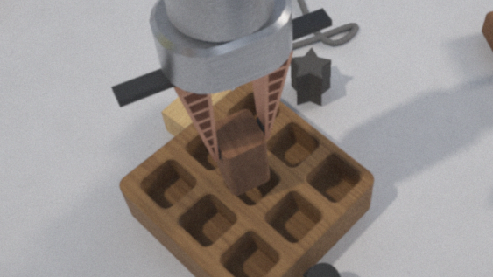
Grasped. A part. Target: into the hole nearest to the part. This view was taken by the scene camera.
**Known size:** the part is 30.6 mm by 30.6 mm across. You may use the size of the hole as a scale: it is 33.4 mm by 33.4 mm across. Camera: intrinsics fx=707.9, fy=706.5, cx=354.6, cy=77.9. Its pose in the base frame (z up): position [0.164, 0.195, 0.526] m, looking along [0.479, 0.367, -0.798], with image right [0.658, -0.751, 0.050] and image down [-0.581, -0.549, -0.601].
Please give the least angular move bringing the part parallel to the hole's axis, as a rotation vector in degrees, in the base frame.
[-1, 2, 0]
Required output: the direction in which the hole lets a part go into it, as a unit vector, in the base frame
[0.00, 0.00, -1.00]
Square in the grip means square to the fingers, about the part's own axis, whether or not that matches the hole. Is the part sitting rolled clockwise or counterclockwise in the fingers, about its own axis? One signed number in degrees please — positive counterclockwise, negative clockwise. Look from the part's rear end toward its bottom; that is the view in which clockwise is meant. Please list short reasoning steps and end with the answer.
Across its bottom, its midline runs from [225, 181] to [262, 163]
Square in the fingers, that would run from [225, 181] to [262, 163]
So it's rolled about 0°
Answer: 0
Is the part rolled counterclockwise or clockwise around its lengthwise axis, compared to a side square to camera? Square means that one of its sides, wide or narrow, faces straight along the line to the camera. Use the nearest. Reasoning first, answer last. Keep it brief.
Across its bottom, its midline runs from [225, 181] to [262, 163]
Square to the camera, that would run from [223, 176] to [264, 168]
So it's rolled about 16° counterclockwise
Answer: counterclockwise
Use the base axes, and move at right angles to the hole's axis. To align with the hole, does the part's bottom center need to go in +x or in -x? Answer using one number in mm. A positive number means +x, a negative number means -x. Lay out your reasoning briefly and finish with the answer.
Move right ≈ 4.7 mm, along [0.80, -0.59, 0.00]
Move away from the camera ≈ 3.1 mm, along [0.59, 0.80, 0.00]
x: 4.7 × 0.8 + 3.1 × 0.59 = 5.6 mm
Answer: 5.6
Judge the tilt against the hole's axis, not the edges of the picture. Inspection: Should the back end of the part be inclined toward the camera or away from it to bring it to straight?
The back end should be inclined 2° away from the camera.
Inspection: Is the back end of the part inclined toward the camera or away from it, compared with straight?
The back end is inclined 2° toward the camera.
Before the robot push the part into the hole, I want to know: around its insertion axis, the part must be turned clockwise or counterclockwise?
Counterclockwise
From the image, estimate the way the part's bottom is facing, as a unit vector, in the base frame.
[0.03, 0.03, -1.00]
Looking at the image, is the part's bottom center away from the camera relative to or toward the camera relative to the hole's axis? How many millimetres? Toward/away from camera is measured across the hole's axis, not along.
toward, 3.1 mm
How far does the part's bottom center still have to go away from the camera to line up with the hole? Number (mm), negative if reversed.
3.1
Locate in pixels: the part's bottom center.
[244, 172]
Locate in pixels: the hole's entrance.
[251, 179]
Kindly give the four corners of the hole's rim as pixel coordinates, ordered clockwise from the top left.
[220, 180], [252, 153], [282, 178], [250, 207]
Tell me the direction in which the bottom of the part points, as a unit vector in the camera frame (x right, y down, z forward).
[-0.05, 0.57, 0.82]
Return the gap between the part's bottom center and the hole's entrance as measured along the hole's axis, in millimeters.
18.6 mm
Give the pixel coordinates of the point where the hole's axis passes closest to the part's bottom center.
[249, 167]
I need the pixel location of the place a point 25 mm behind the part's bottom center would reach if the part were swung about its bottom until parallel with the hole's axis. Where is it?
[241, 154]
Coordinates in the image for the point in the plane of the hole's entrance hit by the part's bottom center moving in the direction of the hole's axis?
[245, 184]
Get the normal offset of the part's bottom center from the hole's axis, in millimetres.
5.6 mm
